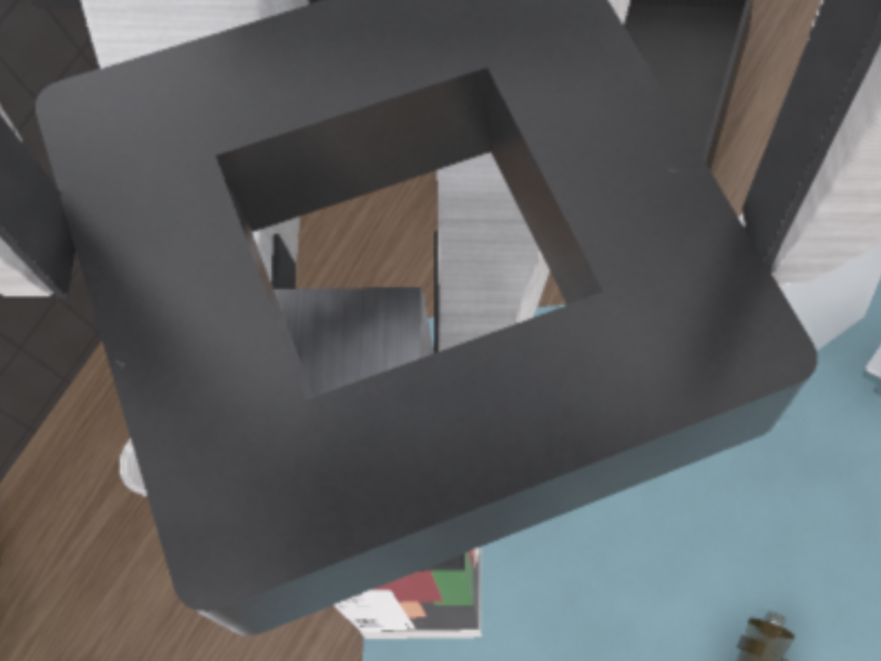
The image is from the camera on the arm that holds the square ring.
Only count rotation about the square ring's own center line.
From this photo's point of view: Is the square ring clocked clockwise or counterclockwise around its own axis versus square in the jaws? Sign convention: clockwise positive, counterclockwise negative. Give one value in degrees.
-21
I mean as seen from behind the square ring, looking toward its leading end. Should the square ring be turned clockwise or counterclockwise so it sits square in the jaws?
clockwise
